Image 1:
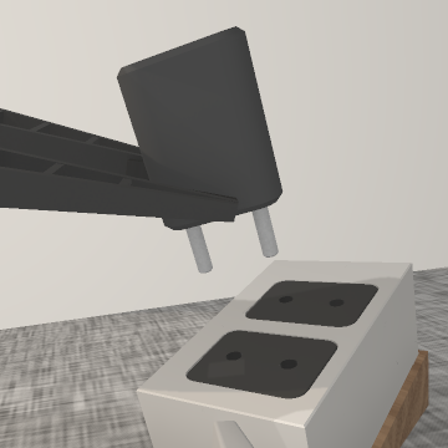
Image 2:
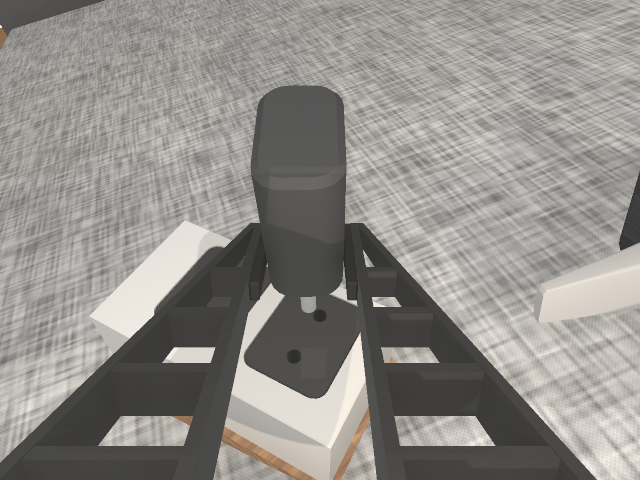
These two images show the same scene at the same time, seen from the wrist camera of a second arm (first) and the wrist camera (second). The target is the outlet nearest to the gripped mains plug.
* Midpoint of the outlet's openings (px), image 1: (260, 359)
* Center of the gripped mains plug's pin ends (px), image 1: (238, 263)
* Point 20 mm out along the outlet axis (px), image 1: (249, 303)
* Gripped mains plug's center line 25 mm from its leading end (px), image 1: (215, 179)
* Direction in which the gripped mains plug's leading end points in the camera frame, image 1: [0.31, 0.88, 0.35]
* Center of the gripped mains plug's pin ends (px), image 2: (309, 280)
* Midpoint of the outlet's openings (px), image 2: (307, 335)
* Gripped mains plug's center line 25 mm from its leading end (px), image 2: (305, 229)
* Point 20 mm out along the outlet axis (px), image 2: (306, 303)
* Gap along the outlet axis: 33.8 mm
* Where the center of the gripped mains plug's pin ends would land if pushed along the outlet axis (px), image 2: (310, 337)
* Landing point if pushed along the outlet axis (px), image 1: (258, 362)
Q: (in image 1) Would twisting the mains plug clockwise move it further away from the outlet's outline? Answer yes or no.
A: No
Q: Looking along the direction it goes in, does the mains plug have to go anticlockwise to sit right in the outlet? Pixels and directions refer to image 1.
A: No
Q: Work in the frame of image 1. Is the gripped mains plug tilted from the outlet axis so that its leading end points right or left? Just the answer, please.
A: Right
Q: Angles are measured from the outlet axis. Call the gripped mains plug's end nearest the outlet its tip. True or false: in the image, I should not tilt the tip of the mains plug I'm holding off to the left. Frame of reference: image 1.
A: False
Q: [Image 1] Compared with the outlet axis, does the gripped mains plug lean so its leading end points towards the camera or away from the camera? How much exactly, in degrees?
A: 1 degree towards
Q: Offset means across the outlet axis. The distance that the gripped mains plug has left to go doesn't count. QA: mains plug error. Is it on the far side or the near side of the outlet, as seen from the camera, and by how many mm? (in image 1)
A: Near side, 1.2 mm
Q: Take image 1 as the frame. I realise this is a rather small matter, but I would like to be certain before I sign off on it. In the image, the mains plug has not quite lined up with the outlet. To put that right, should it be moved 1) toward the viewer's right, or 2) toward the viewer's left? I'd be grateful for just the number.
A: 1
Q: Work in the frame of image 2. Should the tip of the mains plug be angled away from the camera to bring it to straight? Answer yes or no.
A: no
